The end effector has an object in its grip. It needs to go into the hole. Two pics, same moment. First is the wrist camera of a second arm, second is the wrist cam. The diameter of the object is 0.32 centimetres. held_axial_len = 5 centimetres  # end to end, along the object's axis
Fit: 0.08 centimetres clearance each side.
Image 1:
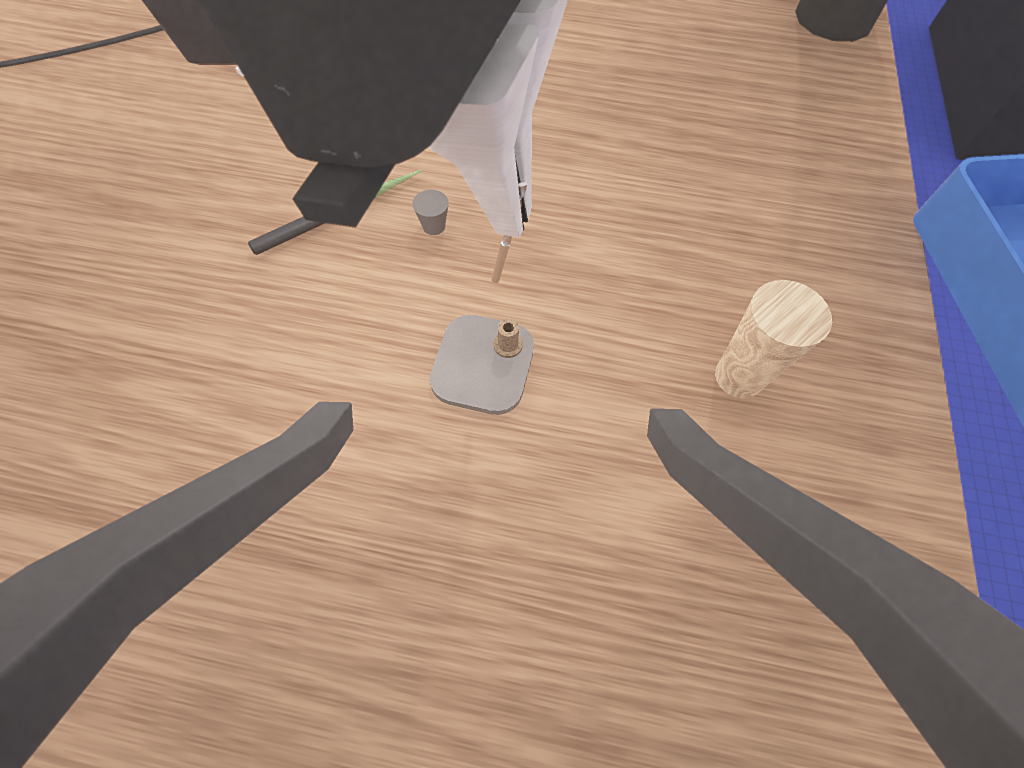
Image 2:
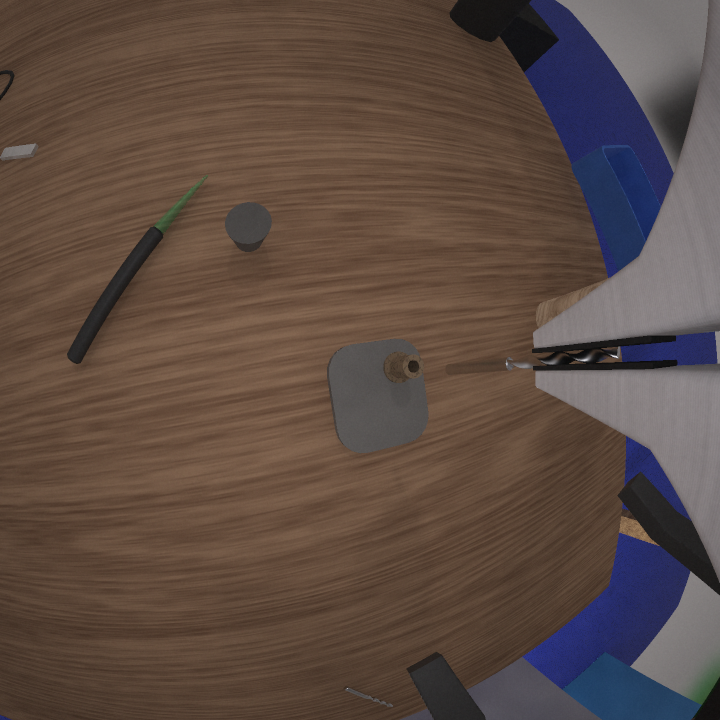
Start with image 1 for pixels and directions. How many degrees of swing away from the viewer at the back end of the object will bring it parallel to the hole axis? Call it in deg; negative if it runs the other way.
2

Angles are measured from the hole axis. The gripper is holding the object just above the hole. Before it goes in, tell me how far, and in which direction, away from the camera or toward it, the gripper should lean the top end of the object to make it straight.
2 degrees, away from the camera

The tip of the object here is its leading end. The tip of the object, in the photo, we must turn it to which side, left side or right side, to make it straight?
right

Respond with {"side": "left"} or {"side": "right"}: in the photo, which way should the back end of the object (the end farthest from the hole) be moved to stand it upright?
{"side": "left"}

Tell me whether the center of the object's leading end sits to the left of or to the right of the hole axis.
left

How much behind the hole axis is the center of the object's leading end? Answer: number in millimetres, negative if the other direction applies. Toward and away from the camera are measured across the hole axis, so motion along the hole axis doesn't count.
0.4

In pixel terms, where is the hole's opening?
(508, 327)

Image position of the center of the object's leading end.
(495, 280)

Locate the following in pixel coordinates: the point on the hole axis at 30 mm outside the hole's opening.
(509, 284)

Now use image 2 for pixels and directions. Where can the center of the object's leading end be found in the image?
(448, 369)

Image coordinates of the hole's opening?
(413, 366)

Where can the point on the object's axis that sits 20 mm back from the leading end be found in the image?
(503, 364)

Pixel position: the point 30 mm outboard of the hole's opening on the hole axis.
(458, 363)

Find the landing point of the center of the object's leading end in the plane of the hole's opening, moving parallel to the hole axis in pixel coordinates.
(401, 371)

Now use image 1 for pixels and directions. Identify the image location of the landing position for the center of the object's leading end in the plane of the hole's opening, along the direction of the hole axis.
(495, 326)

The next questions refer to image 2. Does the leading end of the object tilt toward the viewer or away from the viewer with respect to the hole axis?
toward

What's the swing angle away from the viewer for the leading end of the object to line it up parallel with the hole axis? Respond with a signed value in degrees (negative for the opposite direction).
10

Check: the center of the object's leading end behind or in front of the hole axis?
in front

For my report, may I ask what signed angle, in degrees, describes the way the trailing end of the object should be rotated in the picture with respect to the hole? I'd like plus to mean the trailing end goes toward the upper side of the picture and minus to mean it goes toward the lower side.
-2°

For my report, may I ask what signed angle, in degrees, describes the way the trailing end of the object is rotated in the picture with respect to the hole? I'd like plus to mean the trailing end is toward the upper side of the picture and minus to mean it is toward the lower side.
+2°
